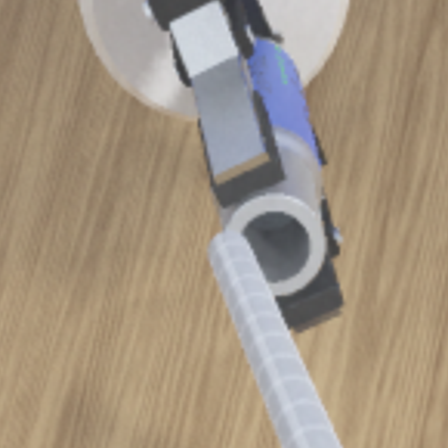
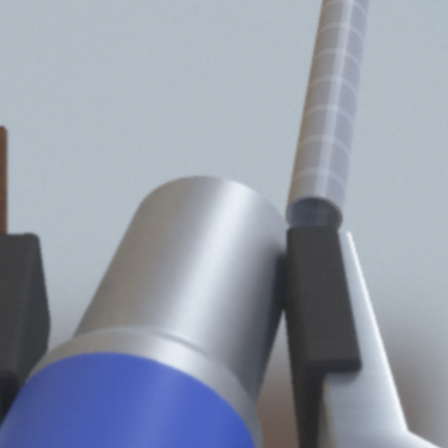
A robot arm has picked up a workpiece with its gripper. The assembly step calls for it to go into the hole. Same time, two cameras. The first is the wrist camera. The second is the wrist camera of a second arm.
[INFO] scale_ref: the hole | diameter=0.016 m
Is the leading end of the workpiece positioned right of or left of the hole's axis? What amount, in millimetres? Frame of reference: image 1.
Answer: Left, 9.8 mm

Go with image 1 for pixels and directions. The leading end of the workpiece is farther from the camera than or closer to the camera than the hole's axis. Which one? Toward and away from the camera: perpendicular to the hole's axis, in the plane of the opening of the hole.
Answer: Closer

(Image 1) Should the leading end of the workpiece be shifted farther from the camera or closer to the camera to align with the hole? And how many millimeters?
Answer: Farther, 7.9 mm

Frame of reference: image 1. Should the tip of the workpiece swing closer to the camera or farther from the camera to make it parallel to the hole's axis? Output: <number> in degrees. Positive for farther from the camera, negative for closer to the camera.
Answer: 0.9

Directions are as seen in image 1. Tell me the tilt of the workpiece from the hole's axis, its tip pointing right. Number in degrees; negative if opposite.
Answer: -8.4

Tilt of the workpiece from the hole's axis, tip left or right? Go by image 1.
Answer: Left
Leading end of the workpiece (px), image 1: (228, 251)
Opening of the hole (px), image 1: (274, 247)
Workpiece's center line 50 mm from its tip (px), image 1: (277, 368)
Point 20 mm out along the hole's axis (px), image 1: (279, 286)
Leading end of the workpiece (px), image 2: (313, 217)
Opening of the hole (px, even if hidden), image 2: (213, 247)
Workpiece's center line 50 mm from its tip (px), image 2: (341, 32)
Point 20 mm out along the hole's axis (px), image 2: (244, 169)
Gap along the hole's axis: 19.2 mm
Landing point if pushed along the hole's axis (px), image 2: (291, 295)
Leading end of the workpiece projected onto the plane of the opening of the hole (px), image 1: (226, 215)

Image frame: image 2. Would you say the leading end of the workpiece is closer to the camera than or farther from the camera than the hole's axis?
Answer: Farther

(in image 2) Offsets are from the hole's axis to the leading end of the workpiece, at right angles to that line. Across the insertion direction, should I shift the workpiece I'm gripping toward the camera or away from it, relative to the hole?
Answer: I should shift it toward the camera.
